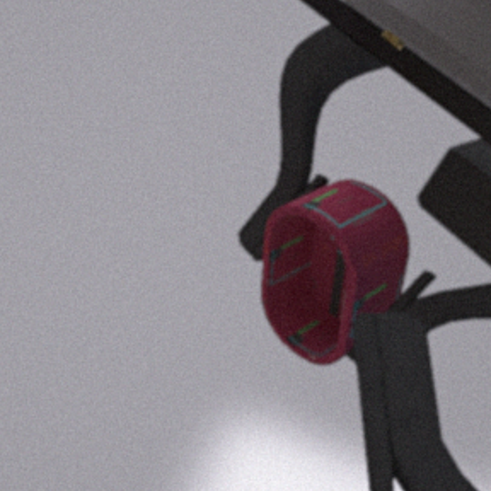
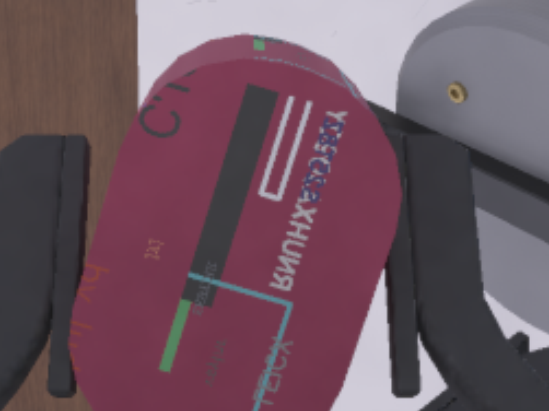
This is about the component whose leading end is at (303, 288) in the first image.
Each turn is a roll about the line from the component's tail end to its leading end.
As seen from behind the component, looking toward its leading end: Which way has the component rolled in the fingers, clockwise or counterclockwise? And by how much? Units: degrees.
17° clockwise

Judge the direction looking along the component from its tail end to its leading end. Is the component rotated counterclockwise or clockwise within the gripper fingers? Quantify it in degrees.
17° clockwise

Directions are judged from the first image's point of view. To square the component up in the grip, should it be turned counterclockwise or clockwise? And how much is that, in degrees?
17° clockwise

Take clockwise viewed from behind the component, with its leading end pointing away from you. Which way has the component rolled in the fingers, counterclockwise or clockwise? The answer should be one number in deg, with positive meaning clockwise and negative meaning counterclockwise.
17

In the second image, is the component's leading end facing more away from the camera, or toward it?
Away
